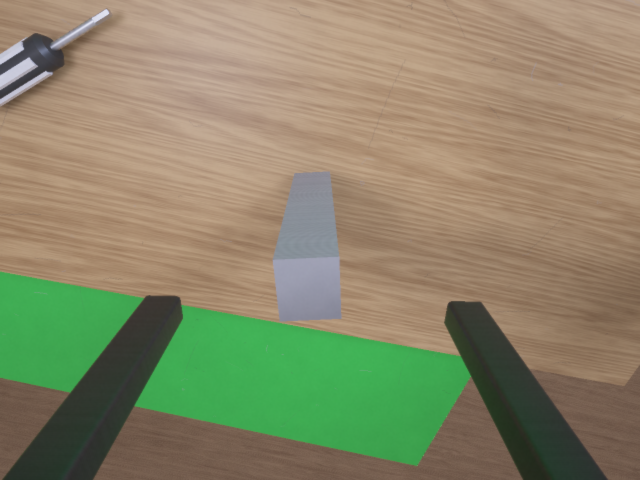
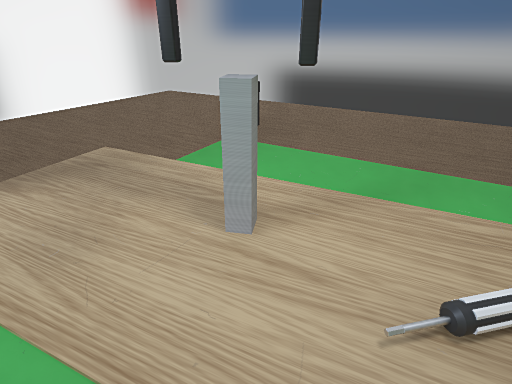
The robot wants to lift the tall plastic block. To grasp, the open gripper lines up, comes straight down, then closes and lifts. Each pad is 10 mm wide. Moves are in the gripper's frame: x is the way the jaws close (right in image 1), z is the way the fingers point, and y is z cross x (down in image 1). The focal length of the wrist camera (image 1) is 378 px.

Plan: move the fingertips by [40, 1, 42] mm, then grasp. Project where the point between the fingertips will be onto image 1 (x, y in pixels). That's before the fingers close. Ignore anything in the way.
[402, 259]

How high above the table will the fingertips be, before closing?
96 mm

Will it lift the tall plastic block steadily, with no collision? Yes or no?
No
